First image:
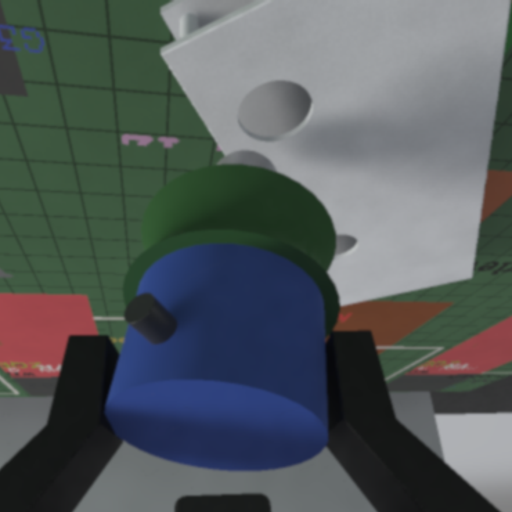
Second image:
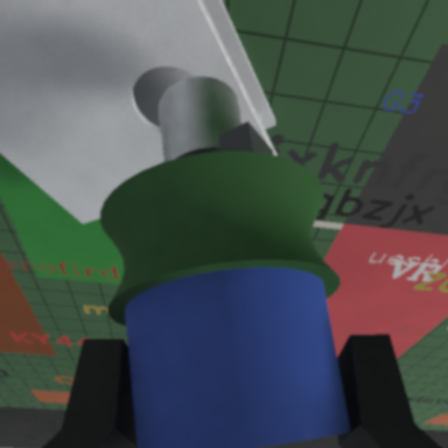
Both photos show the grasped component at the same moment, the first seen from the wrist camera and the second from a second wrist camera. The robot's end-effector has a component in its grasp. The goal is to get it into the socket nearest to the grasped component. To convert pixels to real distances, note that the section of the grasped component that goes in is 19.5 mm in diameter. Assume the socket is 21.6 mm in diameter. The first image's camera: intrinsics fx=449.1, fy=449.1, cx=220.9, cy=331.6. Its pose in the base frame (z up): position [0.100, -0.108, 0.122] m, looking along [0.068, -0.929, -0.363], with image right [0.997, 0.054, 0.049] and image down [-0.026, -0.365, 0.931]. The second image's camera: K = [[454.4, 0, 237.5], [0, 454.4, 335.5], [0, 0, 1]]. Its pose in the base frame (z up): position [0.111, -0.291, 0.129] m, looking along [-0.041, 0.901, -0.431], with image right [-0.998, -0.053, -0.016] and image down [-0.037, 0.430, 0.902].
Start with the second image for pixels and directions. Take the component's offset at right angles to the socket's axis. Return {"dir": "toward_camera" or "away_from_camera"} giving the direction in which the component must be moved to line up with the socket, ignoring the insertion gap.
{"dir": "away_from_camera"}

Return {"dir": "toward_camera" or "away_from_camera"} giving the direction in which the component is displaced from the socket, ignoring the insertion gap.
{"dir": "toward_camera"}

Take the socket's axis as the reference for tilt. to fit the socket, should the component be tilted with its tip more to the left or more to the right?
right

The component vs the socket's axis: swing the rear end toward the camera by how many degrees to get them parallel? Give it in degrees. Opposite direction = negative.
12

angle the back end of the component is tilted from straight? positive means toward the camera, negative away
-12°

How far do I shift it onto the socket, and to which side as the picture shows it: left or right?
6.7 mm to the left
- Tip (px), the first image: [245, 178]
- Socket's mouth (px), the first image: [274, 113]
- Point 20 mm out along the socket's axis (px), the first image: [281, 168]
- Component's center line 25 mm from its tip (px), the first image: [238, 236]
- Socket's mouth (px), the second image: [171, 103]
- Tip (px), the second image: [198, 105]
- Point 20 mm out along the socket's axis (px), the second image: [165, 157]
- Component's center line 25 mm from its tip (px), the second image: [211, 199]
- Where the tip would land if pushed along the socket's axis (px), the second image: [201, 68]
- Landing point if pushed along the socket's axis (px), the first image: [242, 141]

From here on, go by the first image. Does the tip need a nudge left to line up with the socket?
No

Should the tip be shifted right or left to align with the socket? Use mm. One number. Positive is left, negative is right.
-10.4
